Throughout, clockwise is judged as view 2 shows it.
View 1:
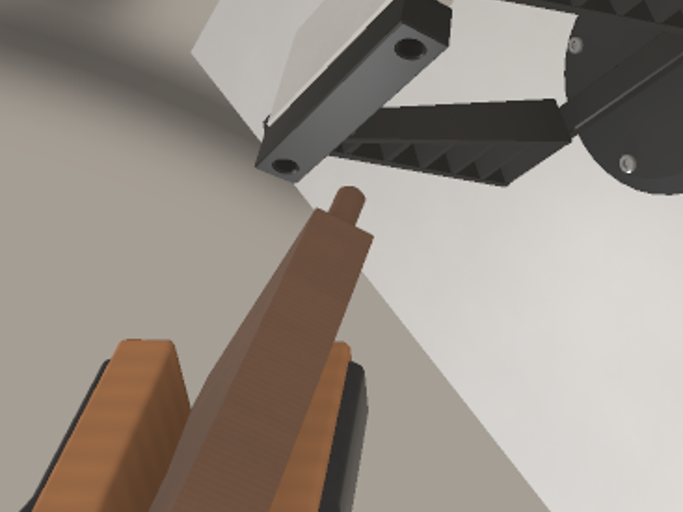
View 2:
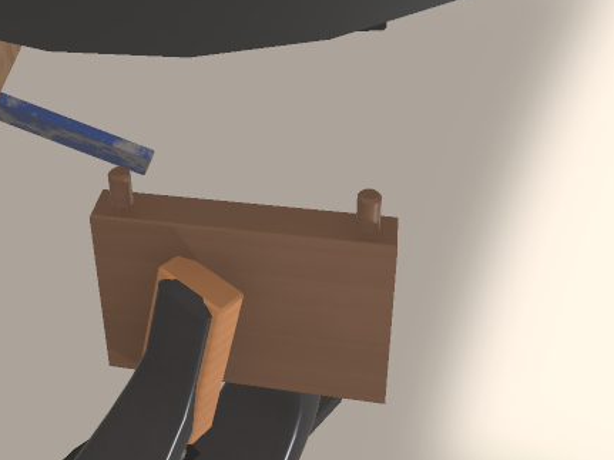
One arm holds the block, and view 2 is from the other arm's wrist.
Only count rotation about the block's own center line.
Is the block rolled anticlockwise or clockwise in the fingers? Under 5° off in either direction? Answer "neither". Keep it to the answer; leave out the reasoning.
anticlockwise
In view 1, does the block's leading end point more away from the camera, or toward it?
away
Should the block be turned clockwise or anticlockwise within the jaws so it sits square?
clockwise
